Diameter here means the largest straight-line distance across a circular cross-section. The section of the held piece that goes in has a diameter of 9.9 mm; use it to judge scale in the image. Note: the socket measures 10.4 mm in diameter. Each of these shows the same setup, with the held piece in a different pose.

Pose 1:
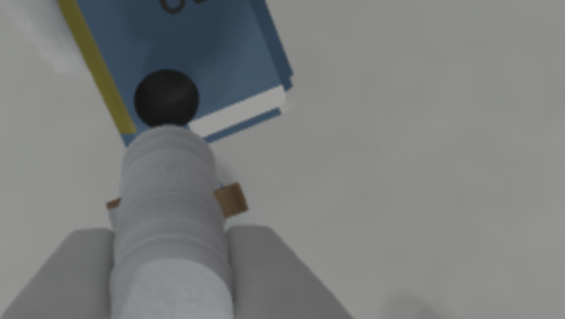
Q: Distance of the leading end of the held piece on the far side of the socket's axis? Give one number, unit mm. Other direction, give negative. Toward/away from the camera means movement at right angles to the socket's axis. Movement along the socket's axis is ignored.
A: 4

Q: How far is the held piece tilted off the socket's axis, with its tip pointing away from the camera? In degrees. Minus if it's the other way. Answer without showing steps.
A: -1

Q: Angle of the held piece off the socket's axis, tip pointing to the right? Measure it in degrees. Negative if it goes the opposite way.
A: 2

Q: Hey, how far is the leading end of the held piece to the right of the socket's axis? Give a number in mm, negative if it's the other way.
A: -1
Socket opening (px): x=166, y=100
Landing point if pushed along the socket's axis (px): x=164, y=125
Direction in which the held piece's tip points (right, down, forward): [0.02, -0.38, 0.92]

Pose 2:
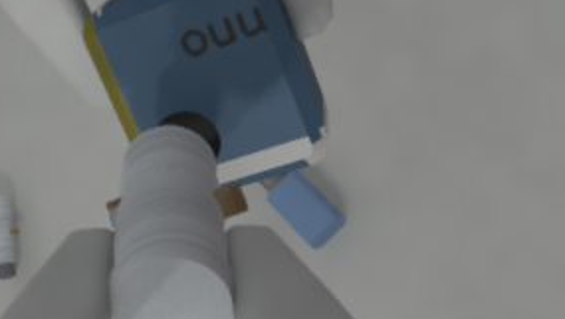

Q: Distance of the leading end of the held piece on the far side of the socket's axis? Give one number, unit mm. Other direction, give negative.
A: 0

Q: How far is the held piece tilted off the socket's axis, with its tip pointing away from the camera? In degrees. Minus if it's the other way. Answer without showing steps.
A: 3

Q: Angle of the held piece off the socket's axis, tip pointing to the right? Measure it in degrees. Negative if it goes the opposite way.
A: -9

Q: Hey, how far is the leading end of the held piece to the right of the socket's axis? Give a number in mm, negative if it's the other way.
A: -2
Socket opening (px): x=187, y=142
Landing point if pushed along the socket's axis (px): x=175, y=137
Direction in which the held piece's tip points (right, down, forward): [0.02, -0.38, 0.92]

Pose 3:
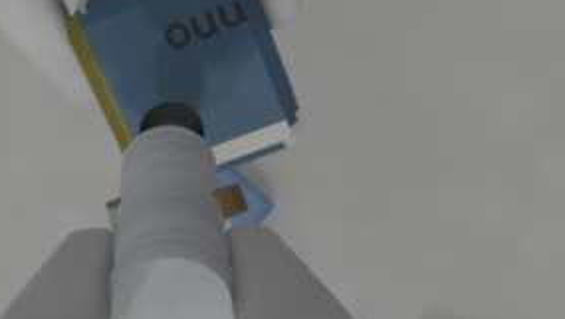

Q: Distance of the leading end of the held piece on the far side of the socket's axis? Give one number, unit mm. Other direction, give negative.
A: -1

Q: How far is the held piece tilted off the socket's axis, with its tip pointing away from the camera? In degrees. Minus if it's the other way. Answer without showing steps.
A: 0

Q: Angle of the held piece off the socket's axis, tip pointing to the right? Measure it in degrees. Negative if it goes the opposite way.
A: -2

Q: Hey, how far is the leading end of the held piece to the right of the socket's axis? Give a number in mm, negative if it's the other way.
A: 0
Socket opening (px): x=171, y=132
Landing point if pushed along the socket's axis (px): x=170, y=123
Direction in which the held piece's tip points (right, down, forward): [0.02, -0.38, 0.92]

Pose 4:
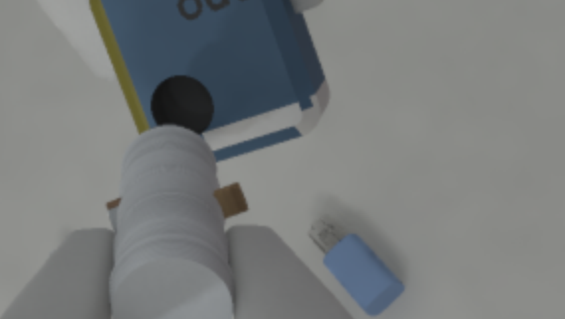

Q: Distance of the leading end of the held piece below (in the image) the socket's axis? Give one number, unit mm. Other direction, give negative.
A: 4

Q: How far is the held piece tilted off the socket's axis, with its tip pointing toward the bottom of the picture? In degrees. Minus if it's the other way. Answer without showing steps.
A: -7

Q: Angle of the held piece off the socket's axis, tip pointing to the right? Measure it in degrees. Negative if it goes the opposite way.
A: -17

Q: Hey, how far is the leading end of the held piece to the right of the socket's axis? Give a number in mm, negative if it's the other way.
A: 1
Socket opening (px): x=181, y=107
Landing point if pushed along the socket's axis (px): x=188, y=135
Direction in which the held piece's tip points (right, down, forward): [0.02, -0.38, 0.92]
